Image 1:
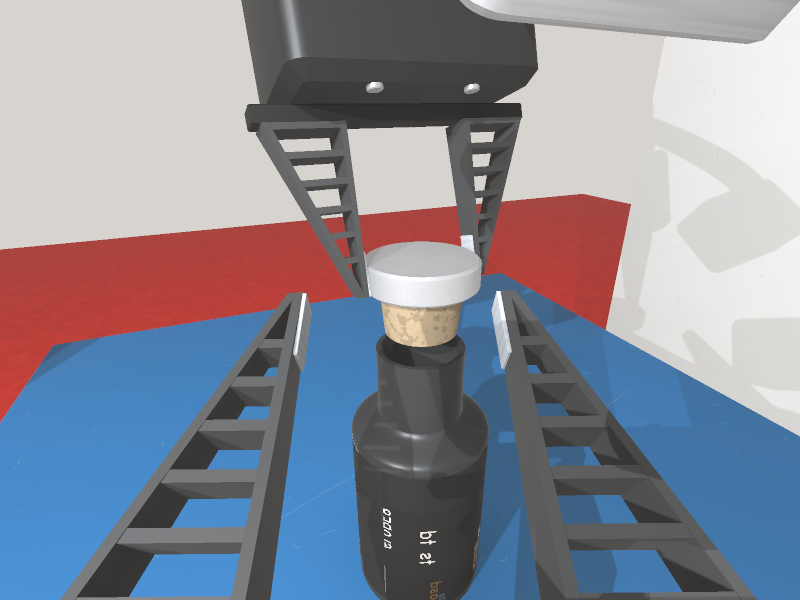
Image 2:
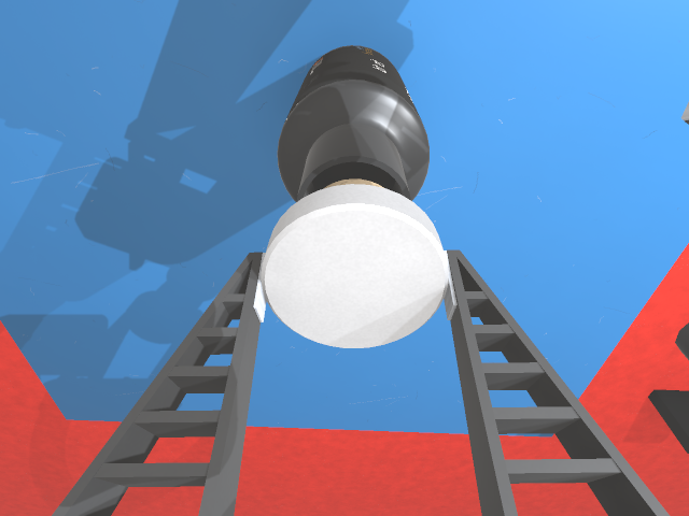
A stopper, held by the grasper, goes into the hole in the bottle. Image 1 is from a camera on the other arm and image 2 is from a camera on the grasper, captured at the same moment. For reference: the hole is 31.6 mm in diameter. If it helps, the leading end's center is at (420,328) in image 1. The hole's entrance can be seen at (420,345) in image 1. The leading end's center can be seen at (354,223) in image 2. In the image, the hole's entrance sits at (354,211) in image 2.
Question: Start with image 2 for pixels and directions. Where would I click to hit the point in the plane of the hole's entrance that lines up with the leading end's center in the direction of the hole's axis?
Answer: (354,210)

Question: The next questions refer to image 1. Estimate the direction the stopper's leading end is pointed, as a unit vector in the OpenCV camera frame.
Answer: [0.01, 0.92, 0.40]

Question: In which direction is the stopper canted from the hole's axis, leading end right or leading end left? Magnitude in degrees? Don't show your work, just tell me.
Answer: 0°

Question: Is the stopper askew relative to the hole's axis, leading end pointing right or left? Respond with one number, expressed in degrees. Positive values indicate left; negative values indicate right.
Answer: 0

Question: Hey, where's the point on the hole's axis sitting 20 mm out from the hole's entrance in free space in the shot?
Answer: (420,299)

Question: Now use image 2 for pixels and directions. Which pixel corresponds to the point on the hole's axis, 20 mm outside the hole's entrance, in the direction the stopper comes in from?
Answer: (354,248)

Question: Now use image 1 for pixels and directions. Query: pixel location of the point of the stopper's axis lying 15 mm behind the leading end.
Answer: (421,293)

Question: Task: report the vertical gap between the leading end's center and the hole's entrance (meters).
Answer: 0.007

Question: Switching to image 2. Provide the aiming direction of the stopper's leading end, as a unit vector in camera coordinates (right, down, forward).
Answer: [0.00, -0.59, 0.81]

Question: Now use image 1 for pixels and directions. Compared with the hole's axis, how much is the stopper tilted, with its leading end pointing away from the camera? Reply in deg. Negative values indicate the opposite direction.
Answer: 0

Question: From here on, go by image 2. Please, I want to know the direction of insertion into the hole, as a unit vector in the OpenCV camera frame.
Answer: [0.00, -0.59, 0.81]

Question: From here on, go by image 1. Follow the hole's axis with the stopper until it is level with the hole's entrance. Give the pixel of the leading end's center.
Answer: (420,345)

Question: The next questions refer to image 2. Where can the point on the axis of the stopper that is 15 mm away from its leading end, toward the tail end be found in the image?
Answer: (354,253)

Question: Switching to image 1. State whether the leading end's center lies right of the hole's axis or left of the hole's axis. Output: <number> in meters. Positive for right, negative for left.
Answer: 0.000

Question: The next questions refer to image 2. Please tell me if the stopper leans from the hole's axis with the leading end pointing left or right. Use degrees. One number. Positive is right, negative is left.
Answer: 0
